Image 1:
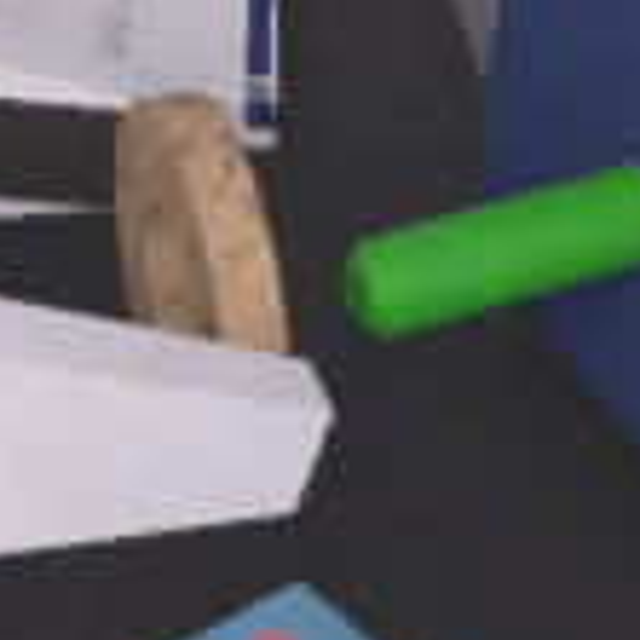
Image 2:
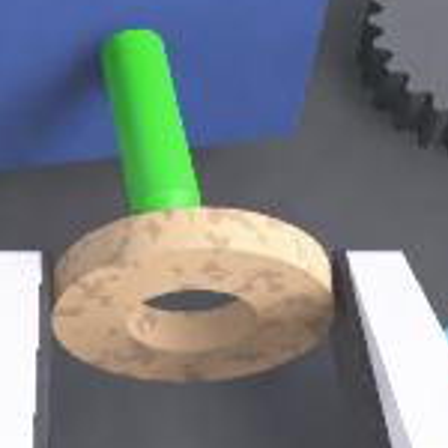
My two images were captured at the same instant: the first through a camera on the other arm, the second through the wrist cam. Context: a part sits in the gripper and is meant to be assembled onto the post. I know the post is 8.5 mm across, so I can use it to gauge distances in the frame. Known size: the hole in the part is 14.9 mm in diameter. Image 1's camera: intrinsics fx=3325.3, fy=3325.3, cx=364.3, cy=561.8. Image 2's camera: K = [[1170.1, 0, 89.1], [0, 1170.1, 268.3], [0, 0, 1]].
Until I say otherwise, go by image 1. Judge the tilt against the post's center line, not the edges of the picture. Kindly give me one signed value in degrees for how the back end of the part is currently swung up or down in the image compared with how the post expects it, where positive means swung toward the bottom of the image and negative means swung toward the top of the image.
-5°
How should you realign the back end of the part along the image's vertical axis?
Tilt it down
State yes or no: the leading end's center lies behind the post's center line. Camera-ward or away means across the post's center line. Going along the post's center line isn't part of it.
no
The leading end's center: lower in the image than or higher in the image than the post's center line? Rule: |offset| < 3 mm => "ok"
higher
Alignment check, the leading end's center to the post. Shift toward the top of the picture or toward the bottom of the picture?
down
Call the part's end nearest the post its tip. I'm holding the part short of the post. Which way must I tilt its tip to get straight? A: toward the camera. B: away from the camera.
B
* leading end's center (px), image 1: (231, 285)
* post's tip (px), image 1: (357, 294)
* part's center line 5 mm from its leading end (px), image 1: (171, 296)
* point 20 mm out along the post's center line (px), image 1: (138, 359)
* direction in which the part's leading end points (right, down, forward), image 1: [0.94, -0.20, 0.26]
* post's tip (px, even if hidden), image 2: (169, 220)
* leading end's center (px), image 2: (190, 282)
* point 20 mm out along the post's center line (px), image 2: (200, 364)
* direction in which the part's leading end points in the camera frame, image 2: [0.00, -0.86, 0.51]
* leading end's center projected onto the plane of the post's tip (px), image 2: (171, 198)
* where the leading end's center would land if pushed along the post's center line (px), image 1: (360, 248)
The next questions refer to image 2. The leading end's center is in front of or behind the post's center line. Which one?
in front
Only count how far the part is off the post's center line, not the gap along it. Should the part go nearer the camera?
No
